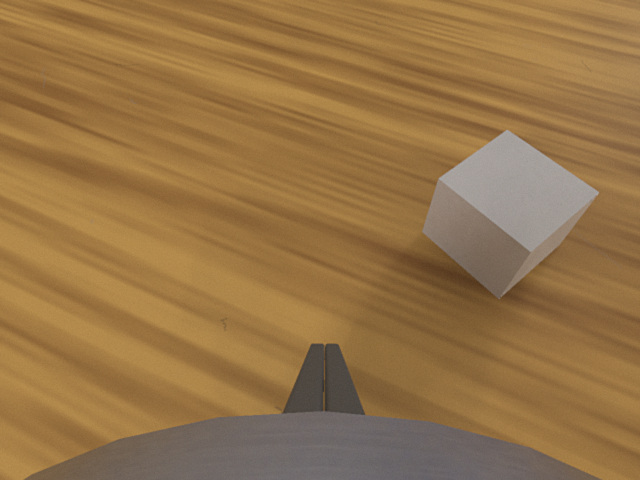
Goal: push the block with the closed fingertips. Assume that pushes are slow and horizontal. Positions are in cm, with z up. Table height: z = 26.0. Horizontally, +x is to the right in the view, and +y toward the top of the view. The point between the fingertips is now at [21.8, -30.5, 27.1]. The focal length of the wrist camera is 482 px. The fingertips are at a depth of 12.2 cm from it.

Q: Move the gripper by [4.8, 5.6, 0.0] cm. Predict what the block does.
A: It slides, and turns clockwise by about 35° (seen from above).

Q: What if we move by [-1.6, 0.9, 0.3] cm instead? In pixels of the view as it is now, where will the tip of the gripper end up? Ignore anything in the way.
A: [261, 320]

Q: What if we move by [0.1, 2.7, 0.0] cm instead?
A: [329, 266]

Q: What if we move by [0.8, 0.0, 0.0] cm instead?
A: [357, 359]

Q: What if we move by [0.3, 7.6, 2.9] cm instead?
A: [334, 69]

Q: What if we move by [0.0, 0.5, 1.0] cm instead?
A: [324, 325]
